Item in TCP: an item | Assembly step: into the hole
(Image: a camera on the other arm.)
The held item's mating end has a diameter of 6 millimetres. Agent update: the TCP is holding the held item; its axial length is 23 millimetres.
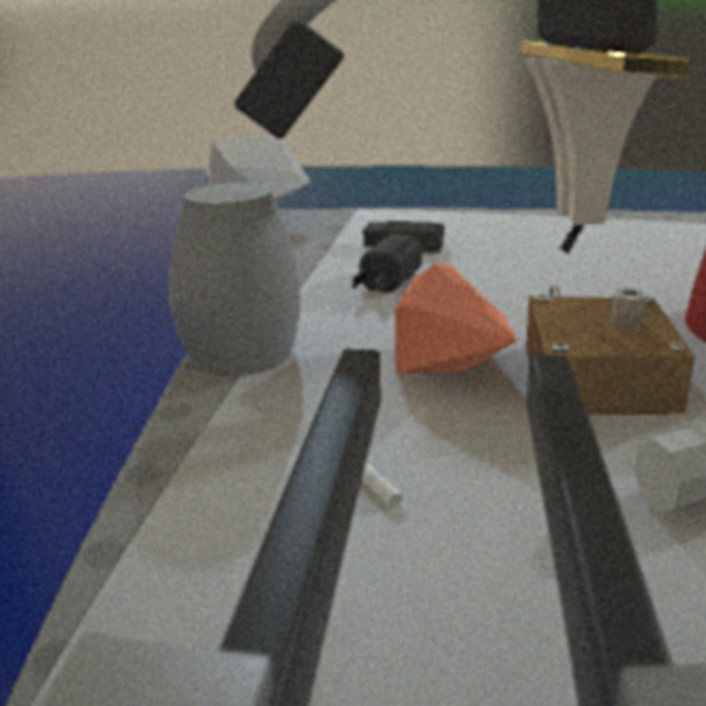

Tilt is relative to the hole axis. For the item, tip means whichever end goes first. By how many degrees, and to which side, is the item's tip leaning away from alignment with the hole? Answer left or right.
27 degrees, left
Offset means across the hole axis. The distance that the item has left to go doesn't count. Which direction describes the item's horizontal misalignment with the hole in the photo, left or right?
Left
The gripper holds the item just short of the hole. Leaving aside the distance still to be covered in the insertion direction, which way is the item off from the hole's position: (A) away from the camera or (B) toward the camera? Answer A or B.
A
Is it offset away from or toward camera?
Away
